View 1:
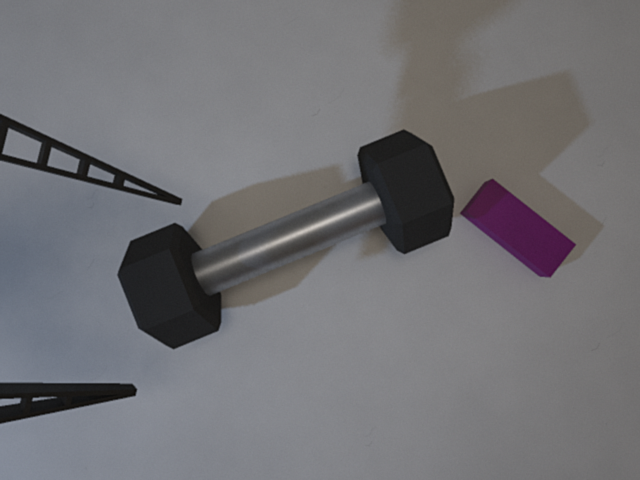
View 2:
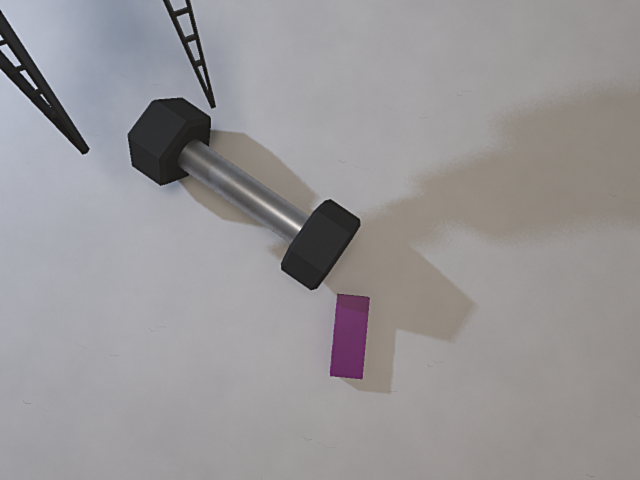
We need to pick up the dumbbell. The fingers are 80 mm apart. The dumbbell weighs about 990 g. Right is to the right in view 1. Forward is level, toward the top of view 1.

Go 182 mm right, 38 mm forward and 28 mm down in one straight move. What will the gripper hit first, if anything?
The dumbbell
